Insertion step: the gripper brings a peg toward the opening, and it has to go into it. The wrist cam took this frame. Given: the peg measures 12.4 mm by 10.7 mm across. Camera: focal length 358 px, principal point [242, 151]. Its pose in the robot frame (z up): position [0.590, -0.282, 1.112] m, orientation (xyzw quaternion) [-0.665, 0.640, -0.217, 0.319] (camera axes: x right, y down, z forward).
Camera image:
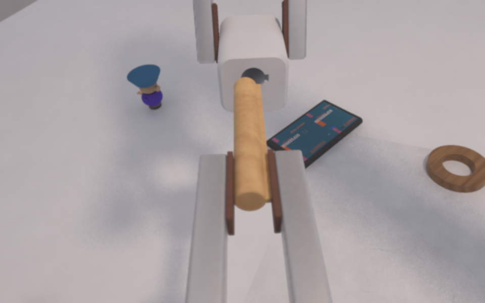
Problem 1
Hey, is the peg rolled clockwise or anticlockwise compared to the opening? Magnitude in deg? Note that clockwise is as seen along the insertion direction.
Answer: 1° anticlockwise
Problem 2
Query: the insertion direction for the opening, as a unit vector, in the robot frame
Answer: [0.99, 0.11, -0.03]
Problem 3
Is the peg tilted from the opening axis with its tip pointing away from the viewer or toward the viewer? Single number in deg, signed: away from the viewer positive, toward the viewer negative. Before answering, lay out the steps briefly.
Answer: Tip at [245, 86]
50 mm back along its center line: [248, 162]
If it were straight, that would be at [248, 163]
The difference has a component of 1.2 px toward the viewer
At about 1.95 px/mm, that's 1.2 / 1.95 = 0.6 mm
Its tail end leans asin(0.6 / 50) = 1° that way, so its tip points away from the viewer
Answer: 1
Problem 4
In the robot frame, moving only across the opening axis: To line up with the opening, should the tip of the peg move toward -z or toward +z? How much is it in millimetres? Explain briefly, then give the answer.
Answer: Move to the right ≈ 4.0 mm, along [0.11, -0.99, -0.06]
Move away from the viewer ≈ 0.7 mm, along [-0.03, 0.06, -1.00]
z: 4.0 × -0.06 + 0.7 × -1.0 = -0.9 mm
Answer: 0.9 mm -z
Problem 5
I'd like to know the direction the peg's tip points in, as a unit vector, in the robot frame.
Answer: [0.99, 0.11, -0.04]
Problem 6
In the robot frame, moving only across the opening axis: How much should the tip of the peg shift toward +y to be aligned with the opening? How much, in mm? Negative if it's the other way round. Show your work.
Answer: Move to the right ≈ 4.0 mm, along [0.11, -0.99, -0.06]
Move away from the viewer ≈ 0.7 mm, along [-0.03, 0.06, -1.00]
y: 4.0 × -0.99 + 0.7 × 0.06 = -3.9 mm
Answer: -3.9
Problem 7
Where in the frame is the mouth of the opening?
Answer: [253, 78]
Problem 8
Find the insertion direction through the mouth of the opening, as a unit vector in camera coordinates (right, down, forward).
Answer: [-0.02, -0.69, 0.73]
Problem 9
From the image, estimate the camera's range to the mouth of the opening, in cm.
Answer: 17.6 cm
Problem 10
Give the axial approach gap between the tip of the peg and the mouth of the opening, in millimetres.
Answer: 7.8
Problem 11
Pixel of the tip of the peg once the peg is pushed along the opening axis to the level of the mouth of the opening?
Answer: [244, 77]
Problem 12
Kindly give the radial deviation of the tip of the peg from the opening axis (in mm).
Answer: 4.1
